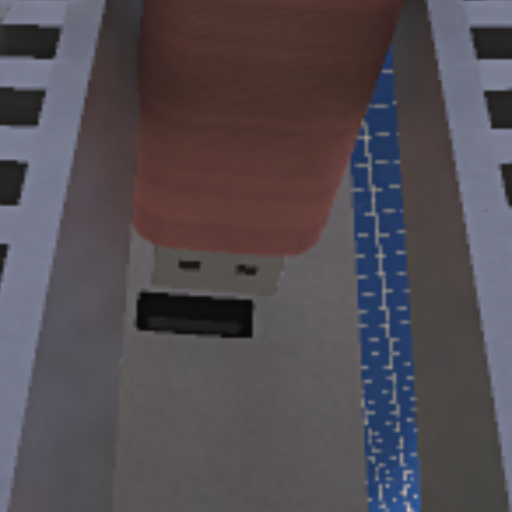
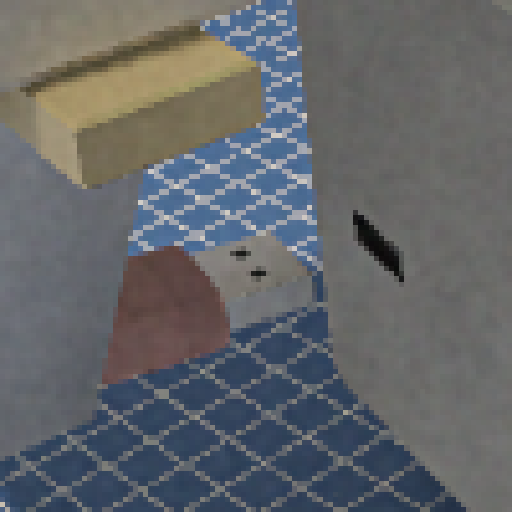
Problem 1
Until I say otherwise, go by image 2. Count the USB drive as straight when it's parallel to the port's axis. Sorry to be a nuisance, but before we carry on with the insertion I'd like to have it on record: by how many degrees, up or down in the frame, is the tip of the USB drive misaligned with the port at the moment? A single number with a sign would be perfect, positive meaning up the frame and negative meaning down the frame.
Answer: -1.9°
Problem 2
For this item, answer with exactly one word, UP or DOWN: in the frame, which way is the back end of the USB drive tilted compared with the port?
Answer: UP
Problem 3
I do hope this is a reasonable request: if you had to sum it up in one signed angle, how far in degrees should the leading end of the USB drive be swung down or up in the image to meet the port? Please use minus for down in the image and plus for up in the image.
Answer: +1.9°
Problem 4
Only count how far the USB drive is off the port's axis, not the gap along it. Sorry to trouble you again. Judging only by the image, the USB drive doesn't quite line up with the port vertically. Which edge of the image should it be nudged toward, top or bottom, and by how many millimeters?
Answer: Bottom, 1.0 mm
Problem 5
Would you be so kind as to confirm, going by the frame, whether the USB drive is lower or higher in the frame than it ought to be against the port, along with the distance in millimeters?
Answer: Higher, 1.0 mm
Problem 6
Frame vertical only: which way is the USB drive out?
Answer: Toward the top
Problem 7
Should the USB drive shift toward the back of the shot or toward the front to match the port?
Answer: Toward the front
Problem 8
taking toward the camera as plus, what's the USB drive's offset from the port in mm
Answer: -0.7 mm
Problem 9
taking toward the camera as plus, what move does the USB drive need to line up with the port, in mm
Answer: +0.7 mm
